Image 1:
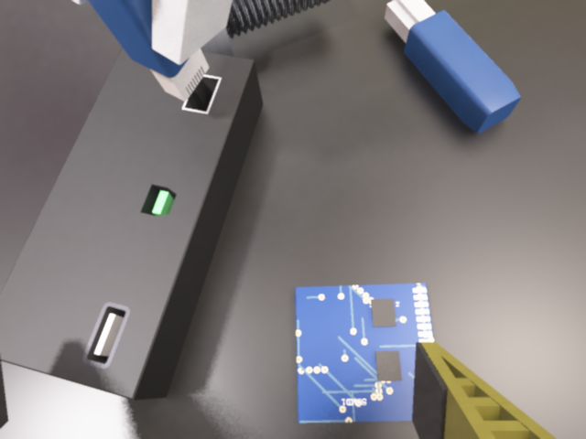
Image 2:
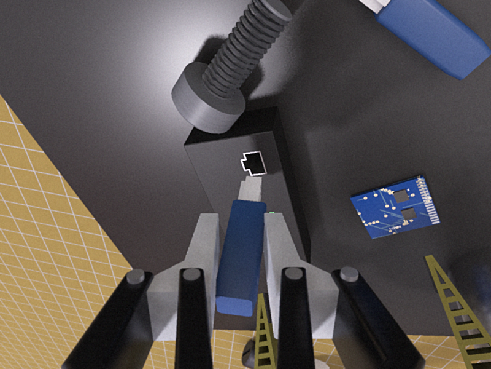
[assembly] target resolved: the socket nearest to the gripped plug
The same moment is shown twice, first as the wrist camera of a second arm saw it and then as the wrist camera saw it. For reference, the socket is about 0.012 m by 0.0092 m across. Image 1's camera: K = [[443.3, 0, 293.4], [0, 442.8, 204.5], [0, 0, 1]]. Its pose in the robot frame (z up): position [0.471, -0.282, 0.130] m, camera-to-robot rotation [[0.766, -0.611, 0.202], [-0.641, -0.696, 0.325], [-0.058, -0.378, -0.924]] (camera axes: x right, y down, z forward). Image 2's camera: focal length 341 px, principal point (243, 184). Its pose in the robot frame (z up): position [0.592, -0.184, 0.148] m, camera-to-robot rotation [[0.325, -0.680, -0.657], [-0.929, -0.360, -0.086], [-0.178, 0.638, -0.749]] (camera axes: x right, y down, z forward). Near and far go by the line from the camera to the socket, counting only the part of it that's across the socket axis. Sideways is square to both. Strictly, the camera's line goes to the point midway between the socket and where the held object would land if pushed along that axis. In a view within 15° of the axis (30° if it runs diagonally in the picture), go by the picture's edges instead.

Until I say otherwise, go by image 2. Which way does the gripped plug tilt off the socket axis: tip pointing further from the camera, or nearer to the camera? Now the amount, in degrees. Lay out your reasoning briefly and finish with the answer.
Tip at (254, 185)
50 mm back along its center line: (236, 290)
If it were straight, that would be at (231, 281)
The difference has a component of 8.2 px further from the camera
At about 1.64 px/mm, that's 8.2 / 1.64 = 5.0 mm
Its tail end leans asin(5.0 / 50) = 6° that way, so its tip points nearer to the camera
So: 6° nearer
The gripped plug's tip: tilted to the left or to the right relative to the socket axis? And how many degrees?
3° left
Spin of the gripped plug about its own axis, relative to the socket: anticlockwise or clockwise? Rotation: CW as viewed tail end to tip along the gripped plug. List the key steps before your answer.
Across its tip, its midline runs from (244, 184) to (264, 186)
Matched to the socket, that would run from (244, 186) to (263, 184)
So it's rolled about 16° clockwise
So: clockwise
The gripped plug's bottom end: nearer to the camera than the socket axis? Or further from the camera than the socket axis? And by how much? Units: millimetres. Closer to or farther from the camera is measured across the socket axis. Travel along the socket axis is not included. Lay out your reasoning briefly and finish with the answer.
Image 2: tip at (254, 185), socket at (255, 163)
Image 1: tip at (187, 79), socket at (201, 93)
Let g be the gap along the axis, d the offset away from image 2's camera, and s the offset to the right in image 2
s ≈ 1.8 mm
In image 2 it looks 9.4 mm out along the axis: 0.61 g + 0.79 d - 0.01 s = 9.4
In image 1 it looks 4.5 mm out along the axis: 0.63 g - 0.35 d - 0.69 s = 4.5
Solving: g = 11.0 mm, d = 3.4 mm
So: 3.4 mm further
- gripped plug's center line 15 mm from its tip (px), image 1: (168, 45)
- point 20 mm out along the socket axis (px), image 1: (182, 45)
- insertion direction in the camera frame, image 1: [0.06, 0.38, 0.92]
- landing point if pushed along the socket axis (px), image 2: (257, 170)
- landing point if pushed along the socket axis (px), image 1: (198, 104)
